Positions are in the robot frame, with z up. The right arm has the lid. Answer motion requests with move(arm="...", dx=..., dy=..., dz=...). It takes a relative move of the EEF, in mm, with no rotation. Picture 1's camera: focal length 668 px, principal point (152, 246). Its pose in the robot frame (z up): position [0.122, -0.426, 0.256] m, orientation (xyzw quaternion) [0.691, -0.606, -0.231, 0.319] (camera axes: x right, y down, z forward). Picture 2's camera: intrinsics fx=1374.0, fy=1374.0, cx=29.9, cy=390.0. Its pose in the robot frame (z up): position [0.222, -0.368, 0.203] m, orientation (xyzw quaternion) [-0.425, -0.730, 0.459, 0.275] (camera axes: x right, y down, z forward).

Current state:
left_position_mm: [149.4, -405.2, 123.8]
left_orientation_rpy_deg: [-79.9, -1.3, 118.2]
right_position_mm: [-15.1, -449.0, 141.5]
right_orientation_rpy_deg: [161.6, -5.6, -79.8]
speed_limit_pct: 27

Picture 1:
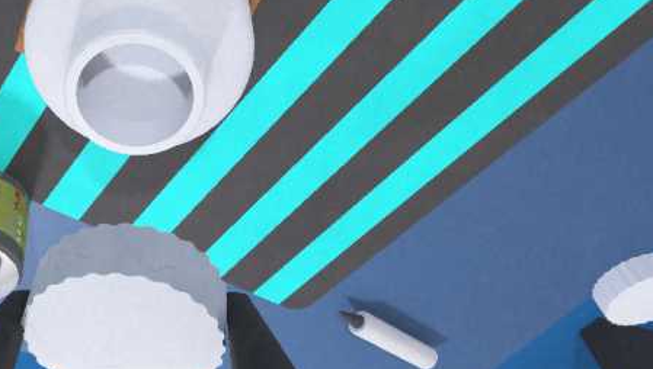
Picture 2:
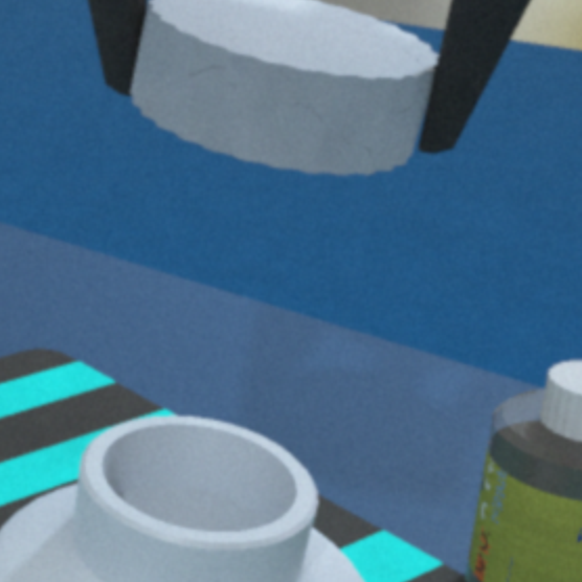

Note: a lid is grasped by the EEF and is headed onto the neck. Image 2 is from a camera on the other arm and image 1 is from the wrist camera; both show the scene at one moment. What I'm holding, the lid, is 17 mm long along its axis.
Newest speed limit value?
27%

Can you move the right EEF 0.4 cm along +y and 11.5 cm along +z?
move(arm="right", dx=0.0, dy=4.0, dz=115.0)

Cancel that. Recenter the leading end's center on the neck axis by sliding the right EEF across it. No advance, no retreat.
move(arm="right", dx=20.2, dy=5.0, dz=-1.0)
